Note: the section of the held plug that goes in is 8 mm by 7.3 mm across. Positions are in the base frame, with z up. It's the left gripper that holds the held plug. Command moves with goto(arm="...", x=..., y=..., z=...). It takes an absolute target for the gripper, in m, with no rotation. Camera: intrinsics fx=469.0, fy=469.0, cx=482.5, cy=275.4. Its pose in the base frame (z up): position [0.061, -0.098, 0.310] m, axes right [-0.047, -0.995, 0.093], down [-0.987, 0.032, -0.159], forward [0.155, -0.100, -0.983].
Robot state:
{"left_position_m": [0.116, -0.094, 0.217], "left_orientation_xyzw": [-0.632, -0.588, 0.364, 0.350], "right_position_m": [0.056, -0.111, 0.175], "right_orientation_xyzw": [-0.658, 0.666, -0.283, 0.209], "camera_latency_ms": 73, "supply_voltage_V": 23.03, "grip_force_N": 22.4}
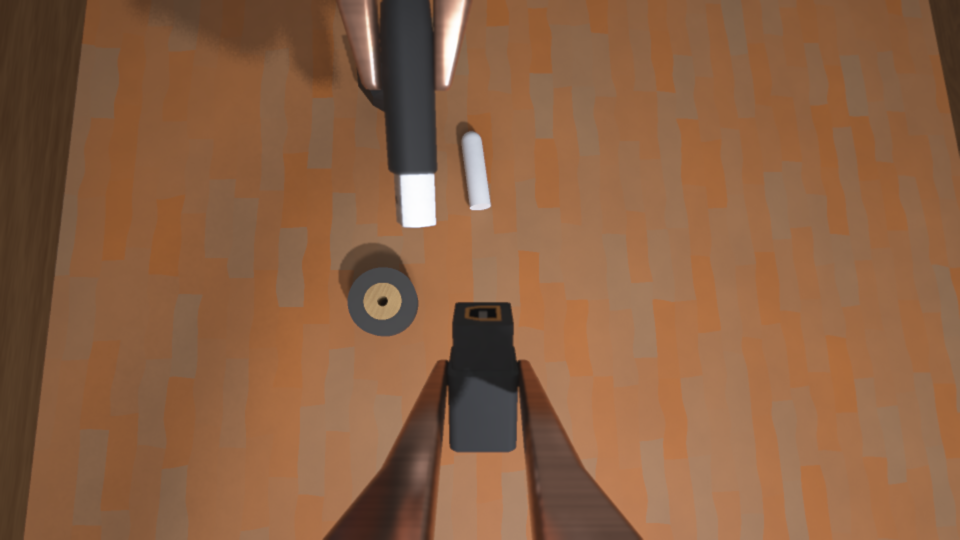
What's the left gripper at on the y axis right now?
-0.094 m

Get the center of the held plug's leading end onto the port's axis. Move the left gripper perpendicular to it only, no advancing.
goto(arm="left", x=0.120, y=-0.111, z=0.209)

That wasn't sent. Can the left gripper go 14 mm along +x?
goto(arm="left", x=0.130, y=-0.094, z=0.217)

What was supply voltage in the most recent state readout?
23.03 V
